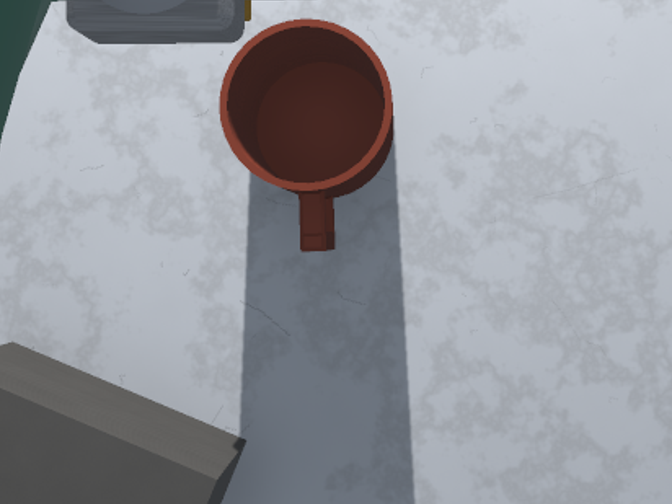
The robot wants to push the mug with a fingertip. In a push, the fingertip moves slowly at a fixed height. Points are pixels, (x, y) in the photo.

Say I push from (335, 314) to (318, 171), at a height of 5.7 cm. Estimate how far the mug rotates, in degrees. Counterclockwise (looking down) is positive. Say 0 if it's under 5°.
0
